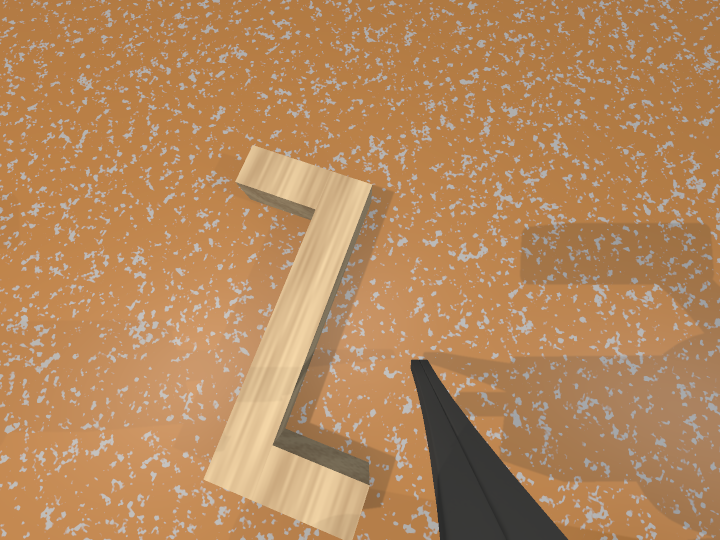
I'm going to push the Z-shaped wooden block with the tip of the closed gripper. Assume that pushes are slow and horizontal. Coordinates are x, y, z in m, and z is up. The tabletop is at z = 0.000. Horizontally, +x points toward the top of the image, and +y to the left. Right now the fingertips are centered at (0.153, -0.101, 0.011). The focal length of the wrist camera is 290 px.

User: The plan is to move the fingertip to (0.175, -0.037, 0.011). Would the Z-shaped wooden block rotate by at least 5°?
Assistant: No

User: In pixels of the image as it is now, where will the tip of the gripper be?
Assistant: (282, 314)

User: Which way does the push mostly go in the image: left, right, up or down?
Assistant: left

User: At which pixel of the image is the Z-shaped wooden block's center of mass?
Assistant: (300, 318)

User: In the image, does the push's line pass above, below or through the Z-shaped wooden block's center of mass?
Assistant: Through it

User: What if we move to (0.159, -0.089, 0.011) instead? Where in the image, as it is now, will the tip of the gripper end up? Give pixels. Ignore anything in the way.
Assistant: (392, 349)

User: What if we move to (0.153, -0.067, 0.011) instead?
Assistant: (346, 362)

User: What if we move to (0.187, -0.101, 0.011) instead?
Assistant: (415, 290)

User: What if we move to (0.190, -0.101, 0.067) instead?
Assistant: (448, 257)
